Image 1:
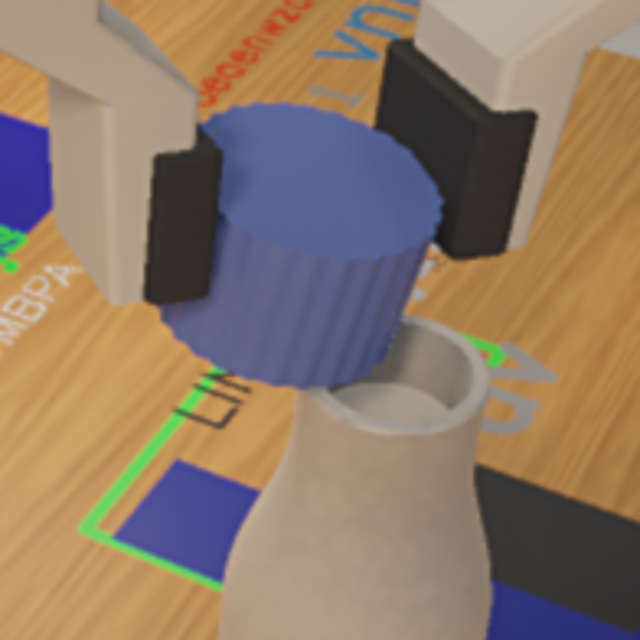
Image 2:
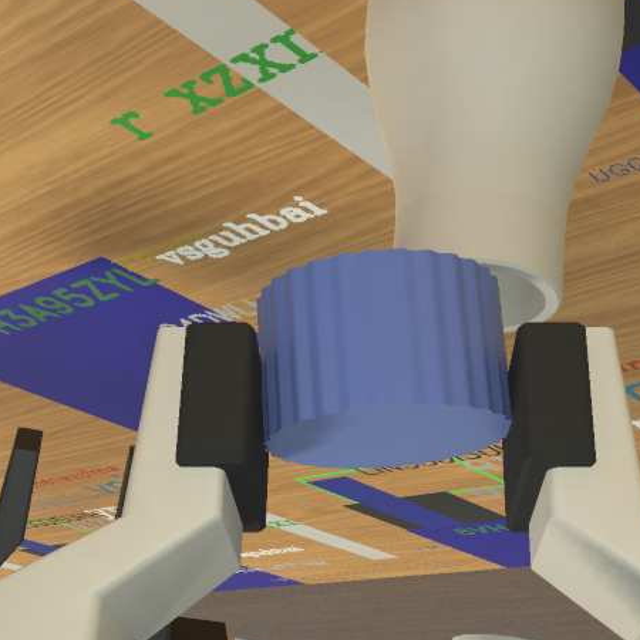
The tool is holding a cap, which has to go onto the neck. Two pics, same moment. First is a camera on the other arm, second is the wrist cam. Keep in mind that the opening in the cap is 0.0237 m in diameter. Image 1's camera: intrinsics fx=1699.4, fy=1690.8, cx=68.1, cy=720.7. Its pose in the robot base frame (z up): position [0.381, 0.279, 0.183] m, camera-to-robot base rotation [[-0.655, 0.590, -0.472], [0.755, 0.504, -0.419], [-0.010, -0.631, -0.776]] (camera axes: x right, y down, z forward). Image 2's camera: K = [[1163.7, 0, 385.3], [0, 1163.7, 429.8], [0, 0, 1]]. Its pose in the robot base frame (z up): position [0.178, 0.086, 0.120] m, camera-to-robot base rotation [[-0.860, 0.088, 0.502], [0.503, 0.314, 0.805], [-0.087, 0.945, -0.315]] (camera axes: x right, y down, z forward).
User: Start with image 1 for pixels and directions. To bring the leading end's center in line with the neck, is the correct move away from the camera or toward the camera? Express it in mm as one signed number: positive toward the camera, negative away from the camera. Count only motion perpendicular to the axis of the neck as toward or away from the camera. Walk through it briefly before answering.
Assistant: Image 1: leading end at (272, 307), neck at (395, 369)
Image 2: leading end at (377, 298), neck at (474, 300)
Let g be the gap along the axis, d the offset away from image 1's camera, and s the offset to the right in image 1
s ≈ -14.9 mm
In image 1 it looks 5.1 mm out along the axis: 0.78 g + 0.62 d + 0.03 s = 5.1
In image 2 it looks 0.5 mm out along the axis: 0.91 g - 0.36 d + 0.22 s = 0.5
Solving: g = 5.1 mm, d = 2.5 mm
=> 2.5
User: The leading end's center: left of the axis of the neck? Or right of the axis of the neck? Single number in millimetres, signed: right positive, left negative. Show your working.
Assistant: Leading end at (272, 307), neck at (395, 369)
Gap along the axis ≈ 5.1 mm
Pushed straight on, it lands at (268, 342)
Its miss has a component of 129.5 px left
Scale that way ≈ 8.71 px/mm
Offset = 129.5 / 8.71 = 14.9 mm
=> -14.9
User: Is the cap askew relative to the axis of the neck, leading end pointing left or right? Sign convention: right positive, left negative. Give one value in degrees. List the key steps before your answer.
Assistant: Leading end at (272, 307)
10 mm back along its center line: (295, 234)
If it were straight, that would be at (279, 232)
The difference has a component of 15.7 px right
At about 9.14 px/mm, that's 15.7 / 9.14 = 1.7 mm
Its rear end leans asin(1.7 / 10) = 10° that way, so its leading end points left
=> -10
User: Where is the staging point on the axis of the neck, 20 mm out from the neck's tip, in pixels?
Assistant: (421, 220)
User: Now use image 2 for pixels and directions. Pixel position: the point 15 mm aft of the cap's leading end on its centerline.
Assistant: (387, 420)
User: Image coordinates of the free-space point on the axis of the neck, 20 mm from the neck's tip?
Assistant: (464, 450)
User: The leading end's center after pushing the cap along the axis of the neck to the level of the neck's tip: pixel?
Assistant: (381, 259)
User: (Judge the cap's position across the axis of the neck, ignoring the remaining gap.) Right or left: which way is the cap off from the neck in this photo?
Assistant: It's off to the left.
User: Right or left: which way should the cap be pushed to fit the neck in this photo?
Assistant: It should be pushed to the right.
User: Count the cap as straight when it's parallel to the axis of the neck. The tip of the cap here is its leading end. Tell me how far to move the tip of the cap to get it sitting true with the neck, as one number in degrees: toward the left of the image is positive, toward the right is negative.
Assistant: -9°
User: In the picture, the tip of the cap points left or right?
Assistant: left
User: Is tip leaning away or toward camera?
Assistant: toward
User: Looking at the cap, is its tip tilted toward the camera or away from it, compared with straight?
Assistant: toward
